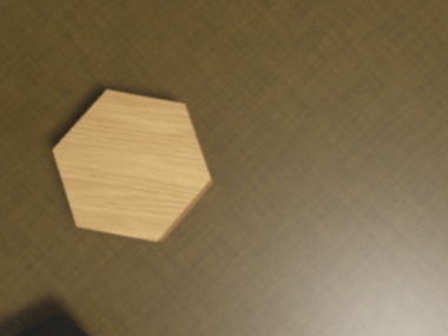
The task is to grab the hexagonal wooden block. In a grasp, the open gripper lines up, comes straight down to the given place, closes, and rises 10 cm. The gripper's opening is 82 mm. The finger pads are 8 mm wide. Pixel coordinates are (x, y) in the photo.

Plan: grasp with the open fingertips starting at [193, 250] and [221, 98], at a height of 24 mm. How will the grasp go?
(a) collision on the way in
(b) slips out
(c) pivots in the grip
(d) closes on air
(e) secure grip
b
